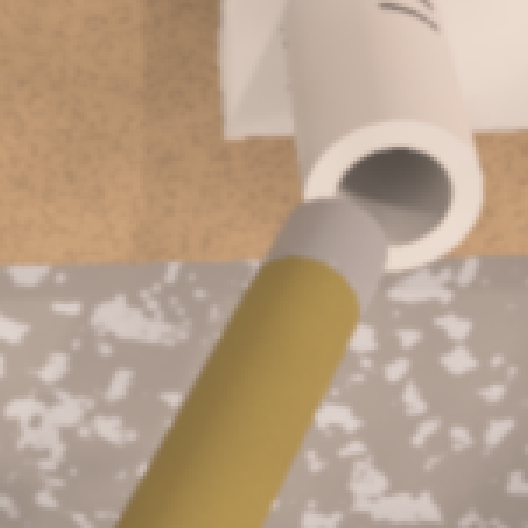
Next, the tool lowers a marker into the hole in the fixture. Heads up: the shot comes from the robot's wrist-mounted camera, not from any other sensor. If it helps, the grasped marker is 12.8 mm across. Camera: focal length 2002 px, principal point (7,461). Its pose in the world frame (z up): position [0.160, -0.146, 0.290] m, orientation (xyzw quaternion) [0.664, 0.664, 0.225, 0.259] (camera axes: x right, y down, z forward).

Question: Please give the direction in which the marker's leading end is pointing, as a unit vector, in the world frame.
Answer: [-0.01, 0.34, -0.94]

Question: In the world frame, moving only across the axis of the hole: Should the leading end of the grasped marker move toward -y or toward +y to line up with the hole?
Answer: +y
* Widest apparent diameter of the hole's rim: 120 px
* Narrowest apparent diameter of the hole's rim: 98 px
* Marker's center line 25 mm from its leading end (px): (272,364)
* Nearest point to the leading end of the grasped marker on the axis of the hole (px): (404,256)

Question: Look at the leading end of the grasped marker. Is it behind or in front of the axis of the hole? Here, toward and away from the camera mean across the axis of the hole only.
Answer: In front

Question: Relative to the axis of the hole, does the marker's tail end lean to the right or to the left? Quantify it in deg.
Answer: Left, 20 degrees

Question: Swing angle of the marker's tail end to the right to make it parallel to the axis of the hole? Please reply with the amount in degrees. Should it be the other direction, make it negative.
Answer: +20

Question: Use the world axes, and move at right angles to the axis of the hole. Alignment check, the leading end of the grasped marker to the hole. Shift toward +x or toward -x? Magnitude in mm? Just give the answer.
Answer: +x, 2 mm
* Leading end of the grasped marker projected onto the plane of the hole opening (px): (327,183)
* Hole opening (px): (393,198)
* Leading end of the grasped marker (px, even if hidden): (335,241)
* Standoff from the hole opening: 12 mm
